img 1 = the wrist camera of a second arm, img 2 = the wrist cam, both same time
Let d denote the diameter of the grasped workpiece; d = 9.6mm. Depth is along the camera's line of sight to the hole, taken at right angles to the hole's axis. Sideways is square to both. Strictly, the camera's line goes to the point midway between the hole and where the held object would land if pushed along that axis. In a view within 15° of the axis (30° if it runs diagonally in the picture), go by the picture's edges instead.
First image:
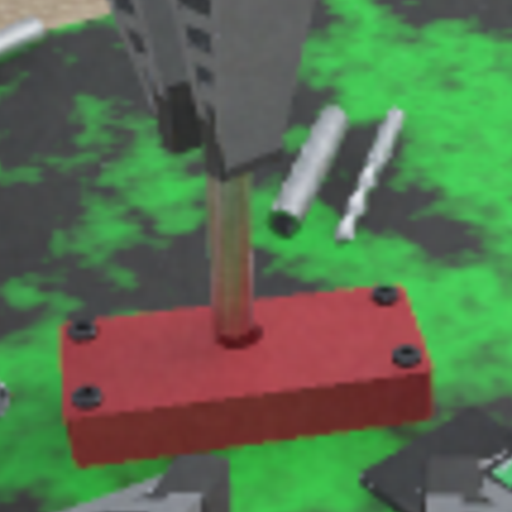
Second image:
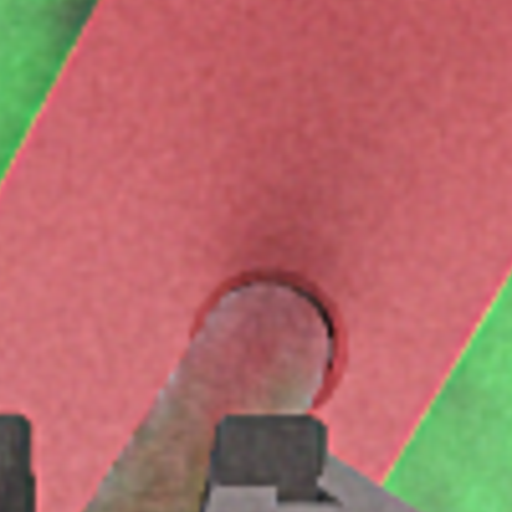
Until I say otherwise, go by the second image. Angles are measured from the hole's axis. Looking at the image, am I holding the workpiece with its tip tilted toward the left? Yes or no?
No

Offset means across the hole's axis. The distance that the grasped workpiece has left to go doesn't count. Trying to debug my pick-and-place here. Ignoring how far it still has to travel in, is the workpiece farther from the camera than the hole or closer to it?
Closer

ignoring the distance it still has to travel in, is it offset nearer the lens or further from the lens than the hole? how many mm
nearer the lens, 1 mm

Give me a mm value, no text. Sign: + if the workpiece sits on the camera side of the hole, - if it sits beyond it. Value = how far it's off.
1

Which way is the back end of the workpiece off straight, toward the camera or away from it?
Away from the camera, by 2°.
